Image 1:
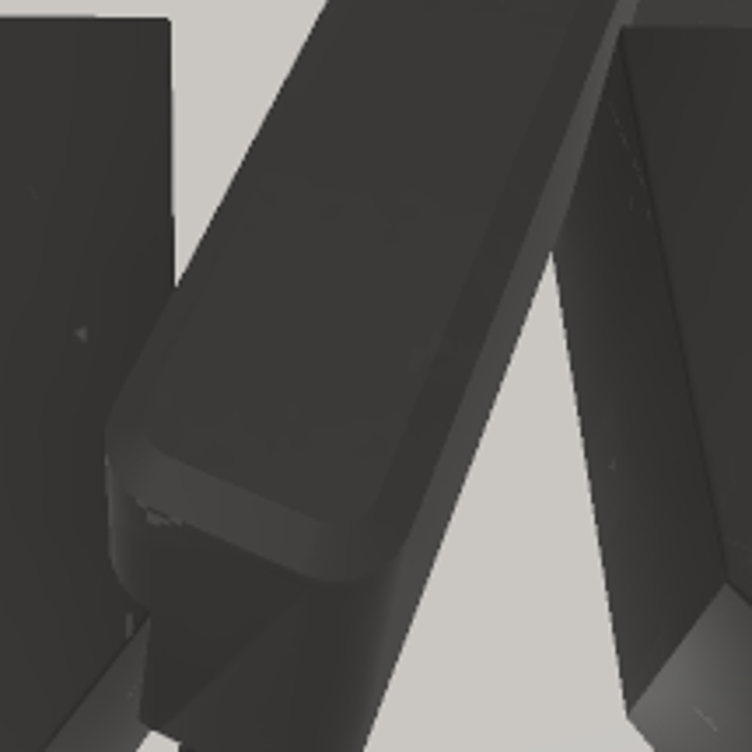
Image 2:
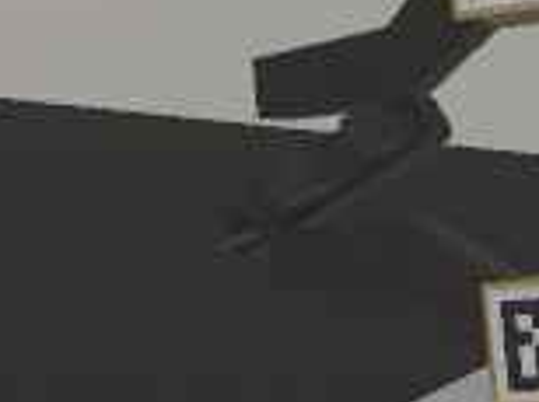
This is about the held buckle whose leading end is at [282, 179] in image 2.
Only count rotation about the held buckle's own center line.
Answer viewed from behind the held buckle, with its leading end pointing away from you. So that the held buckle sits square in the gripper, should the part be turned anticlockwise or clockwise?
Anticlockwise
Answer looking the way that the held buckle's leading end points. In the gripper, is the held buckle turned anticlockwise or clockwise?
Clockwise
